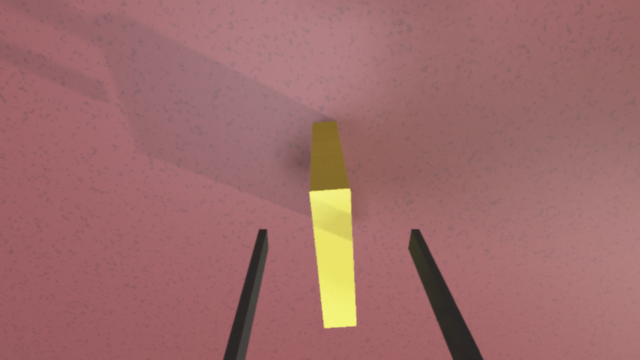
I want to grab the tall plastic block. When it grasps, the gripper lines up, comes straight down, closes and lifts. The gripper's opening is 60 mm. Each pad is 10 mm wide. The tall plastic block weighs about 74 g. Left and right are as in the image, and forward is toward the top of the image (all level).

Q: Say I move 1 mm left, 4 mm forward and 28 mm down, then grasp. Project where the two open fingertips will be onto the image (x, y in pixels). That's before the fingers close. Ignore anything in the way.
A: [272, 197] and [393, 197]

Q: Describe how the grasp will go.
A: It's held firmly, and lifts cleanly.

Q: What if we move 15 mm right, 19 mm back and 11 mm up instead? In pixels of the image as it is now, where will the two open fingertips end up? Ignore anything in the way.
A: [302, 290] and [445, 290]

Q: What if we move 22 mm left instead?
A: [215, 239] and [357, 239]

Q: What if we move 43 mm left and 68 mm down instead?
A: [213, 171] and [311, 171]

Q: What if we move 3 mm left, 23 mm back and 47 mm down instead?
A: [277, 220] and [379, 220]

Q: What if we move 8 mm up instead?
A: [265, 251] and [415, 252]

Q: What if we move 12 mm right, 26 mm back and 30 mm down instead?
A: [301, 243] and [411, 243]

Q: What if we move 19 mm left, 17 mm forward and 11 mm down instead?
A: [223, 190] and [363, 191]
